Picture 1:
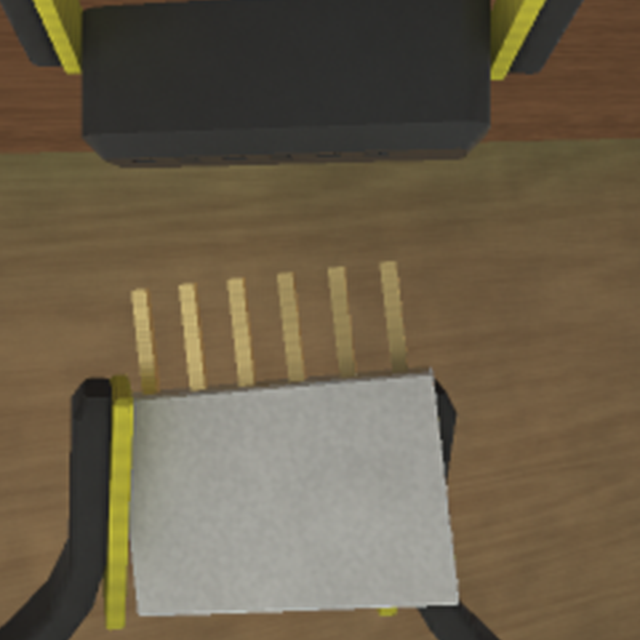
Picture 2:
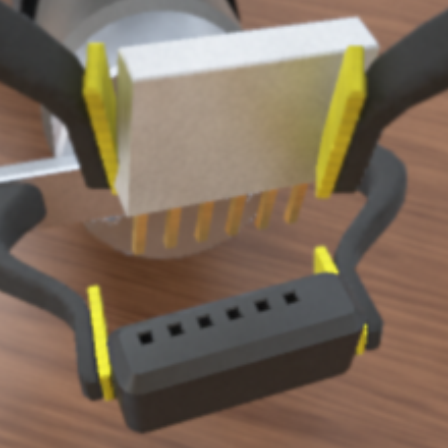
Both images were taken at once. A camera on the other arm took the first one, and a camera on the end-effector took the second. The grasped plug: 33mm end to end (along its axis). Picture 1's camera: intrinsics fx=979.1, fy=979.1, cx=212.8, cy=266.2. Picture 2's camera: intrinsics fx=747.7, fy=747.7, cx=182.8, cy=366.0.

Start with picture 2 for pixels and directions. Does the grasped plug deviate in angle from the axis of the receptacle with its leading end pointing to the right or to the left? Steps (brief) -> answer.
Leading end at (216, 234)
30 mm back along its center line: (249, 66)
If it were straight, that would be at (222, 66)
The difference has a component of 26.5 px to the right
At about 8.25 px/mm, that's 26.5 / 8.25 = 3.2 mm
Its rear end leans asin(3.2 / 30) = 6° that way, so its leading end points to the left
Answer: Left

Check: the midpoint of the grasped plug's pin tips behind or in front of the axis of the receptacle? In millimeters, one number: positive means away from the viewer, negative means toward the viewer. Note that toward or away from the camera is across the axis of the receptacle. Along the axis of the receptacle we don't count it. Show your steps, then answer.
Picture 2: leading end at (216, 234), receptacle at (219, 317)
Picture 1: leading end at (260, 275), receptacle at (257, 157)
Let g be the gap along the axis, d the offset away from picture 2's camera, and s the offset to the right in picture 2
s ≈ -1.2 mm
In picture 2 it looks 12.7 mm out along the axis: 0.58 g + 0.81 d + 0.01 s = 12.7
In picture 1 it looks 11.8 mm out along the axis: 0.99 g - 0.13 d + 0.03 s = 11.8
Solving: g = 12.8 mm, d = 6.5 mm
Answer: 6.5

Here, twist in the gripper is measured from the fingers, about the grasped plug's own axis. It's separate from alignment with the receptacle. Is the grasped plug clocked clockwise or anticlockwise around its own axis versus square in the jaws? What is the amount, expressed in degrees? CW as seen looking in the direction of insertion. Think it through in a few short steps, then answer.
Across its leading end, its midline runs from (133, 251) to (294, 219)
Square in the fingers, that would run from (129, 225) to (301, 243)
So it's rolled about 22° anticlockwise
Answer: 22 degrees anticlockwise
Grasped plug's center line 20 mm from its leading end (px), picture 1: (283, 474)
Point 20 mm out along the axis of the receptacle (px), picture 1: (258, 343)
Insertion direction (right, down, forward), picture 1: [0.00, -1.00, 0.02]
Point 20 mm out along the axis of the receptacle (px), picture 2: (224, 235)
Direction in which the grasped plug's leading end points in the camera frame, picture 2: [-0.10, 0.53, 0.84]
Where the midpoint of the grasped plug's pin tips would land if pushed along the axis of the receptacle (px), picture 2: (214, 285)
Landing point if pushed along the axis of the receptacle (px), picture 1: (260, 149)
